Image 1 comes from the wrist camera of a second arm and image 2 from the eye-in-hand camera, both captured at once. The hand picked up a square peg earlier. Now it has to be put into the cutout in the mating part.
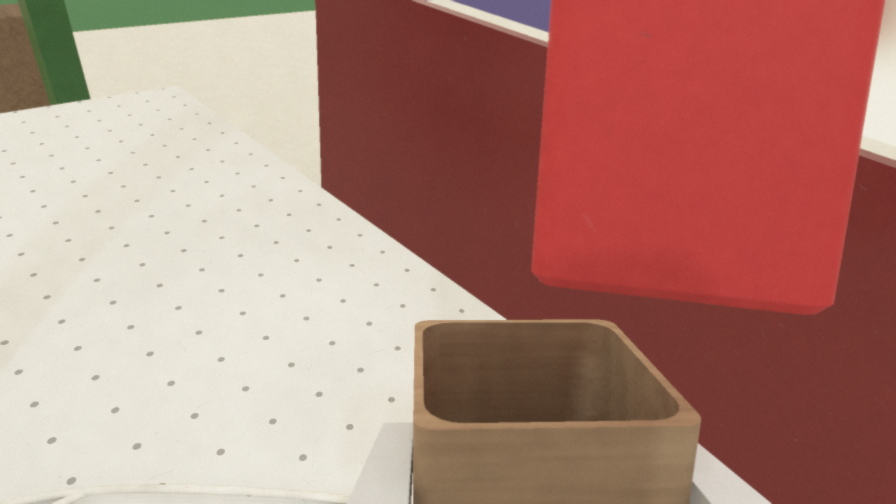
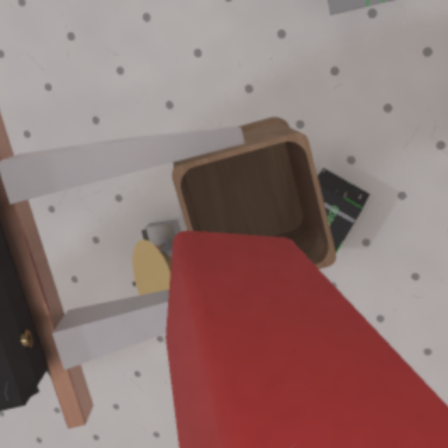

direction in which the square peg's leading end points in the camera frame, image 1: [-0.05, 0.98, 0.17]
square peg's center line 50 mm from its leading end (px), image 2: x=261, y=364
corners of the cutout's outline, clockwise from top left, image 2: x=175, y=171, x=302, y=136, x=332, y=260, x=211, y=293
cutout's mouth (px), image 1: x=533, y=362
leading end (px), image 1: x=663, y=274

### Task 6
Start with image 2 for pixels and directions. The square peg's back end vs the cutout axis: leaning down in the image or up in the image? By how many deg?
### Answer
down, 1 degree
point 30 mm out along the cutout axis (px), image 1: x=545, y=167

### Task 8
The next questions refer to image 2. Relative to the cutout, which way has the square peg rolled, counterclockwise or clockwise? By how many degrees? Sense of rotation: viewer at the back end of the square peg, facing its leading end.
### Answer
clockwise, 21 degrees

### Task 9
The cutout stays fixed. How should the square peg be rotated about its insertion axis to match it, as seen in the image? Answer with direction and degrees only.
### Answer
counterclockwise 21 degrees

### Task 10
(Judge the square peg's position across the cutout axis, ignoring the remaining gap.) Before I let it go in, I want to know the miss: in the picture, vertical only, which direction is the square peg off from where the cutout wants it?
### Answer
Down
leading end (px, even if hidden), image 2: x=229, y=293
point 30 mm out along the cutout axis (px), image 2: x=265, y=238

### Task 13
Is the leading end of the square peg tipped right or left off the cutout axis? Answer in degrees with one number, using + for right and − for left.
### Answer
-4

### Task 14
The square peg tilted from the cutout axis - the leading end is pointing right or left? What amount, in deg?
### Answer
left, 4 degrees
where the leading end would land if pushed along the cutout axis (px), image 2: x=226, y=276
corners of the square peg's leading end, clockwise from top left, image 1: x=564, y=248, x=759, y=266, x=823, y=316, x=538, y=284
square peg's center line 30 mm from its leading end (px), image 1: x=691, y=29
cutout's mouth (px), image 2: x=255, y=217
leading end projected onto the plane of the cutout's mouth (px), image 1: x=648, y=398
